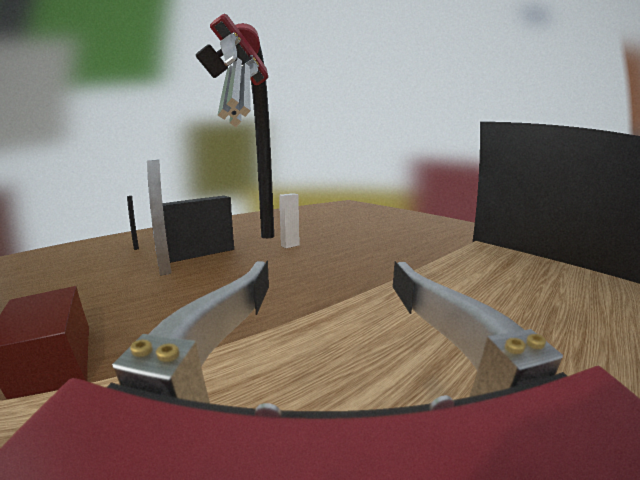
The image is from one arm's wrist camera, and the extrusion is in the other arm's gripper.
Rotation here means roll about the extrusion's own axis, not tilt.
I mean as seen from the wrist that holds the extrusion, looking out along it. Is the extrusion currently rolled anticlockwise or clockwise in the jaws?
Clockwise

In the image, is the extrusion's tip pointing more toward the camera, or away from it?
Toward

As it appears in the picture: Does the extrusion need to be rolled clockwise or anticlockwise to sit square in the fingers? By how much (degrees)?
16 degrees clockwise

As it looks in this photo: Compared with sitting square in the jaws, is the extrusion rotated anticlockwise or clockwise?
Anticlockwise

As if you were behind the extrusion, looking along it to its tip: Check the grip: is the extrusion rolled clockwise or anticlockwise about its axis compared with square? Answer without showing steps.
Clockwise
